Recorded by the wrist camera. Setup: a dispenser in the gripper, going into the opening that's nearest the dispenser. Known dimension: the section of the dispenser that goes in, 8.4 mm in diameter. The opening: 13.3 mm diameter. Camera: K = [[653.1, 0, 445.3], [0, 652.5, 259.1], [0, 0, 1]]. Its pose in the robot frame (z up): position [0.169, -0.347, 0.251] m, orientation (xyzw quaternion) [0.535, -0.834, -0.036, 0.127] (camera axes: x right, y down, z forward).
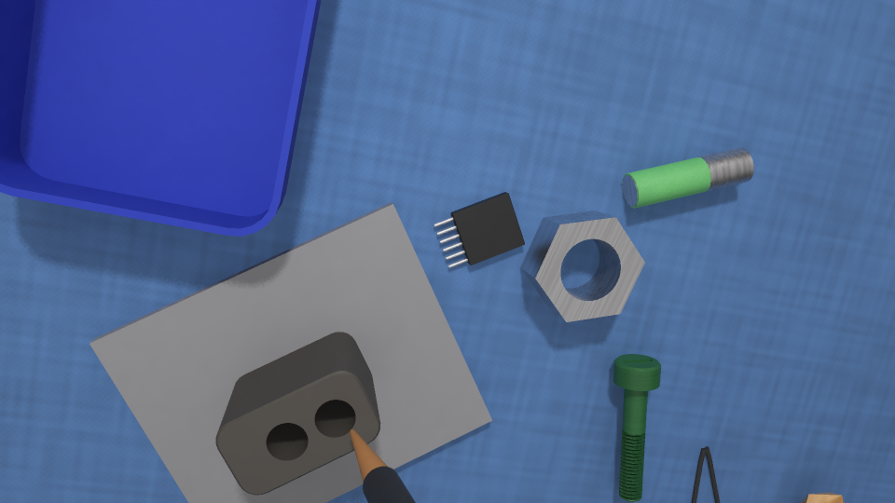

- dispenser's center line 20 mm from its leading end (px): (364, 454)
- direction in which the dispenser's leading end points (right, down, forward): [-0.32, -0.08, 0.95]
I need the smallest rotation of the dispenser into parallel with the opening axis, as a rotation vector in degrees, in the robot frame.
[-10, -2, 0]
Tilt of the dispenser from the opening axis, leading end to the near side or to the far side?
far side
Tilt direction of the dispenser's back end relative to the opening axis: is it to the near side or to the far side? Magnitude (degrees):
6° to the near side
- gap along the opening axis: 7 mm
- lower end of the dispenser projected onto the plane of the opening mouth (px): (351, 422)
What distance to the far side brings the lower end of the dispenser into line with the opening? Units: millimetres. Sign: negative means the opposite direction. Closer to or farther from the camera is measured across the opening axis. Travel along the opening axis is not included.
-2
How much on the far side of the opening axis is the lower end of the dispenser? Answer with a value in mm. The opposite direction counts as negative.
2
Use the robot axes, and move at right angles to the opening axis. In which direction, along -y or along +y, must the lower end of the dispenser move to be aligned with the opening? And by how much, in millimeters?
4 mm +y
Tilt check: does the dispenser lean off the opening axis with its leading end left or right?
left
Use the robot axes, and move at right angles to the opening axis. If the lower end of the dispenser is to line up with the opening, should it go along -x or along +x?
+x
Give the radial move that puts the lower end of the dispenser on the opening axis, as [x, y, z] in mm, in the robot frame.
[3.6, 4.1, 0.0]
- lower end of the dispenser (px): (352, 431)
